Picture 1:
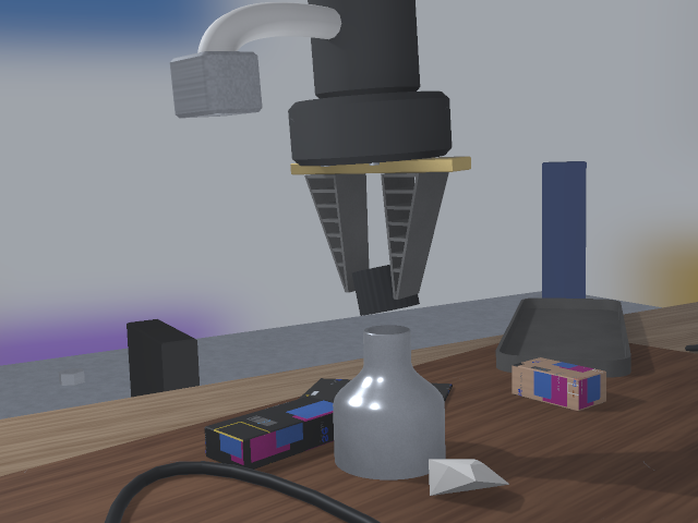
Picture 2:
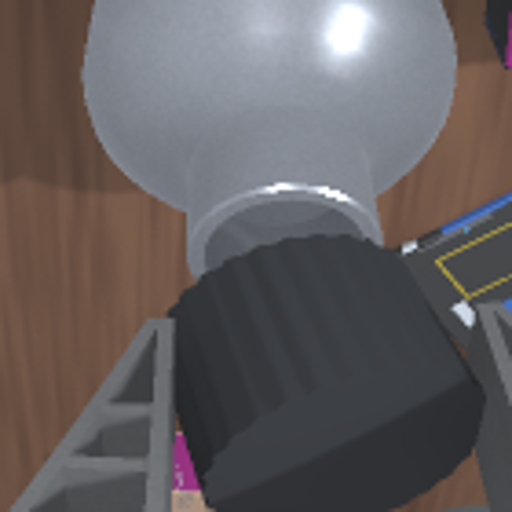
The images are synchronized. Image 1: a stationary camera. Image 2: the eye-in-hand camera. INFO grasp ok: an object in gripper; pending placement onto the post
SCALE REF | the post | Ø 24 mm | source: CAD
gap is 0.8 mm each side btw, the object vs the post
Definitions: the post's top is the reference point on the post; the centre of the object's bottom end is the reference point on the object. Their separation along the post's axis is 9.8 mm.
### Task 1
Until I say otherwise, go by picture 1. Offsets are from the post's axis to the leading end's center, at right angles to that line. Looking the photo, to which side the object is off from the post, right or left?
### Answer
Right
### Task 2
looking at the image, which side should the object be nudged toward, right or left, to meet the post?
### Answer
left
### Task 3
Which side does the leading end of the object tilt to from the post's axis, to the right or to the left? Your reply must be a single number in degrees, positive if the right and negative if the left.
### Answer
+10
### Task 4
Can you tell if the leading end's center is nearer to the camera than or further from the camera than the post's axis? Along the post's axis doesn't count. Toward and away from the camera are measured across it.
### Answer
Further
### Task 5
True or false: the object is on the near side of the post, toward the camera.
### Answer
False
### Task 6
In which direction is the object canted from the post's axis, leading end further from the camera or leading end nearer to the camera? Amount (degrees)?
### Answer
Nearer, 9 degrees
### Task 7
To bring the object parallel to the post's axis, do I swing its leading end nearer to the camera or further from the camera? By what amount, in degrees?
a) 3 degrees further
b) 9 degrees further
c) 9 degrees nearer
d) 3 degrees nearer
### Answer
b
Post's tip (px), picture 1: (386, 329)
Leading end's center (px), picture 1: (390, 309)
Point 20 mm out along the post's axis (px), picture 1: (385, 290)
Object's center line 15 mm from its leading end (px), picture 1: (384, 280)
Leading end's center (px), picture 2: (288, 324)
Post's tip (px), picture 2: (285, 255)
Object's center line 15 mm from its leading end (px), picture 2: (328, 413)
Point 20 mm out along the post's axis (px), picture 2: (295, 373)
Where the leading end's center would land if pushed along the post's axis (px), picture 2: (283, 269)
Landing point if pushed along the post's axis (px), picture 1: (390, 328)
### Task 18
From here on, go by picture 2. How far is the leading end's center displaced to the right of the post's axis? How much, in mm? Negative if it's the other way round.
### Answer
-0.3
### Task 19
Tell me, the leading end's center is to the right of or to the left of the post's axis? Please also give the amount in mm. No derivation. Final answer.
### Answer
Left, 0.3 mm
